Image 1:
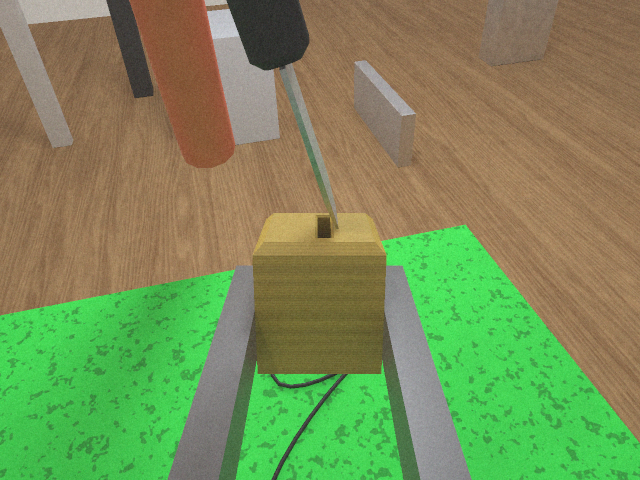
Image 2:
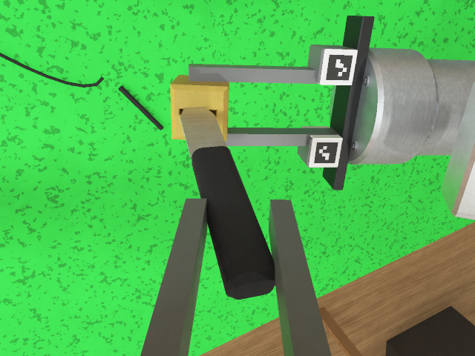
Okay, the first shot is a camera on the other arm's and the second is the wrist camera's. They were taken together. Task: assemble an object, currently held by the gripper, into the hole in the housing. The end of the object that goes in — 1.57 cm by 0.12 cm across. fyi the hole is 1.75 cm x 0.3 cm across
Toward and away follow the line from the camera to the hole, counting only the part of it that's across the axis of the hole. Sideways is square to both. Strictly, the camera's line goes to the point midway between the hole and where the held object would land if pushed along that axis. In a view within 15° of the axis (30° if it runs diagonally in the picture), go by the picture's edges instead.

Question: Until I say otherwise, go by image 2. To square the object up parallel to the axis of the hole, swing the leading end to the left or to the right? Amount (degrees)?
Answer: right, 21°
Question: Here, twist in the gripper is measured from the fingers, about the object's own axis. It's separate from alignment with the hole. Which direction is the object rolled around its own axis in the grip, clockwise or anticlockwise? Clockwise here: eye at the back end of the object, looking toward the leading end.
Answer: clockwise
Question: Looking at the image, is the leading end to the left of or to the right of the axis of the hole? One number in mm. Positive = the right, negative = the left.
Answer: -2.4
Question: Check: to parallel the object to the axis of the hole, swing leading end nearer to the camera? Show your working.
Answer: Leading end at [194, 107]
50 mm back along its center line: [217, 177]
If it were straight, that would be at [179, 142]
The difference has a component of 22.2 px further from the camera
At about 2.59 px/mm, that's 22.2 / 2.59 = 8.6 mm
Its back end leans asin(8.6 / 50) = 10° that way, so its leading end points nearer to the camera
So: no
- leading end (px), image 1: [336, 217]
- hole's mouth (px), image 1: [324, 225]
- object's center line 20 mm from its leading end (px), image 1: [309, 138]
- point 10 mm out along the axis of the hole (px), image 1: [324, 181]
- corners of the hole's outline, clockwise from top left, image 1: [317, 215], [329, 215], [331, 237], [317, 237]
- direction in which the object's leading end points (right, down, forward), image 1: [0.29, 0.79, 0.54]
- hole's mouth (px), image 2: [197, 112]
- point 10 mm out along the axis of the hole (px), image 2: [195, 118]
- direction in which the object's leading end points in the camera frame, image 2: [-0.25, -0.66, 0.71]
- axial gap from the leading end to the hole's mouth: 1.5 mm
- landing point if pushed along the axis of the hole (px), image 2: [194, 106]
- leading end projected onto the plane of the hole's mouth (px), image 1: [336, 223]
